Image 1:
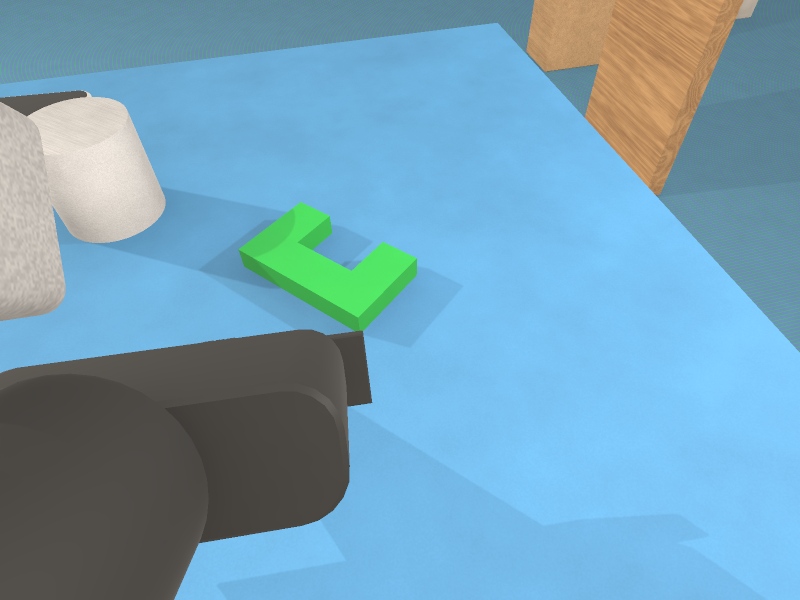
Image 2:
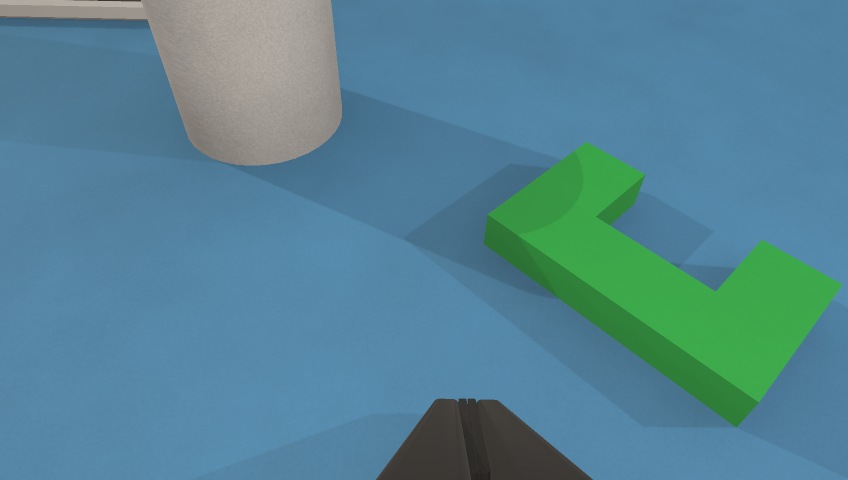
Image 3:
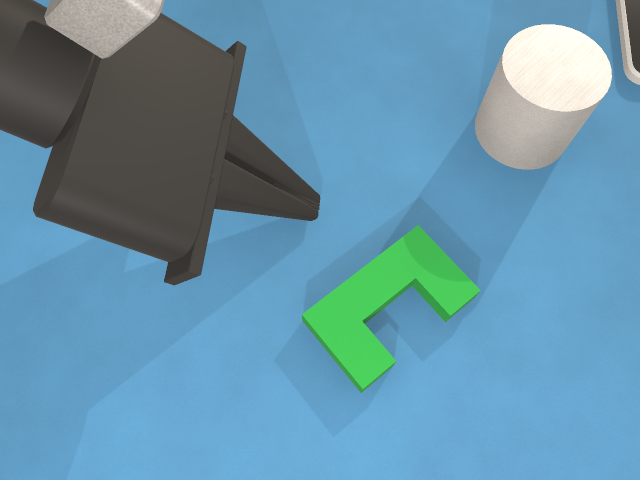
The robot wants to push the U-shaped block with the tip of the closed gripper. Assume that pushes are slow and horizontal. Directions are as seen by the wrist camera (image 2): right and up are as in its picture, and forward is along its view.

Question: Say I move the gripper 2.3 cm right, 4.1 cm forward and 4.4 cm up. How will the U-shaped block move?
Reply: It slides, and turns clockwise by about 25° (seen from above).

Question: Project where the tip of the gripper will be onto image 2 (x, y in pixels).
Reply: (538, 214)
